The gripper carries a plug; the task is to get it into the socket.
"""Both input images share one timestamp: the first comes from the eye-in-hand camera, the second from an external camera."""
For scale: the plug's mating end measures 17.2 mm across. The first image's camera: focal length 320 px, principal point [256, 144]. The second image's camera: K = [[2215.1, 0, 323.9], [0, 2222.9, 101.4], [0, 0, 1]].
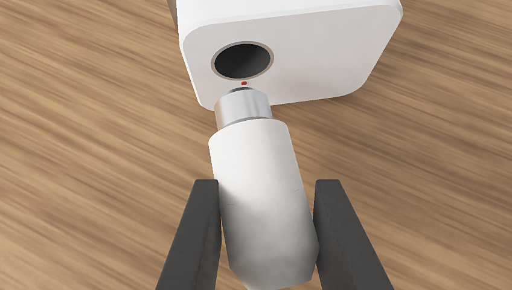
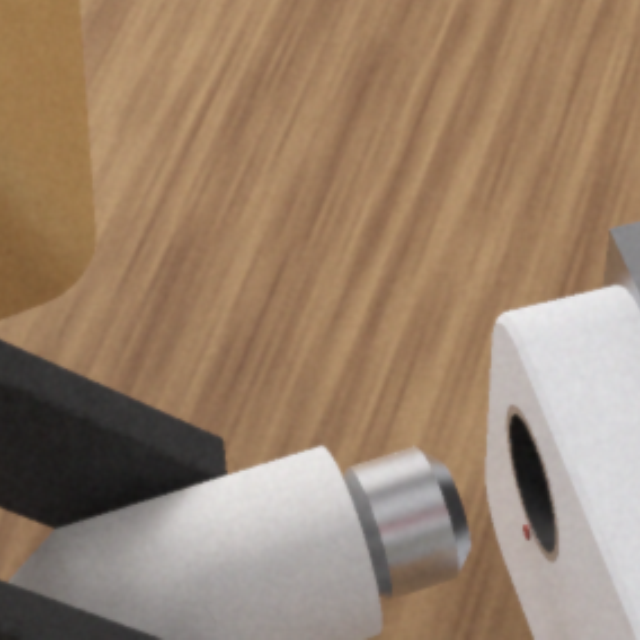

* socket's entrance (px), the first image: [242, 62]
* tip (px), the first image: [239, 97]
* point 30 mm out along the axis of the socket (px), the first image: [256, 151]
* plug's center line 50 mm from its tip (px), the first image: [275, 262]
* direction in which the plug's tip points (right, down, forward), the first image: [-0.21, -0.91, 0.35]
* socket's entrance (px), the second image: [532, 483]
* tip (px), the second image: [453, 506]
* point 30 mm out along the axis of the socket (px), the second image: [301, 542]
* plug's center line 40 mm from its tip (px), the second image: [150, 603]
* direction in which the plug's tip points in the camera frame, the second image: [0.94, -0.26, 0.20]
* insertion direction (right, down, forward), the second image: [0.96, -0.21, 0.16]
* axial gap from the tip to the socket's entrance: 9.6 mm
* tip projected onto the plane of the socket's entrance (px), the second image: [524, 488]
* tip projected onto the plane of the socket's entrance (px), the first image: [236, 72]
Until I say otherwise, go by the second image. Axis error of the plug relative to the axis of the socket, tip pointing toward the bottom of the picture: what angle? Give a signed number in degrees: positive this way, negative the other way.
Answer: -3
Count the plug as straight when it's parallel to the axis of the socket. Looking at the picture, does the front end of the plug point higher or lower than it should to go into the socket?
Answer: higher
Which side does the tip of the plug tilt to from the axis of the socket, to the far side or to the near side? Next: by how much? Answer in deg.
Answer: far side, 2°
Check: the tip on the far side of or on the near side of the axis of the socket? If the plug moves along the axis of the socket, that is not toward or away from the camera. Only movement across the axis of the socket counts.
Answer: far side
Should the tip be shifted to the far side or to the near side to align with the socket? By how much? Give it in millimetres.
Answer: near side, 5.3 mm
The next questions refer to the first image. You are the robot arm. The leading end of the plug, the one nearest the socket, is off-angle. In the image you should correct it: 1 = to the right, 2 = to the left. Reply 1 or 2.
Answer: 1
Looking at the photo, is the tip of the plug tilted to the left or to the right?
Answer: To the left.
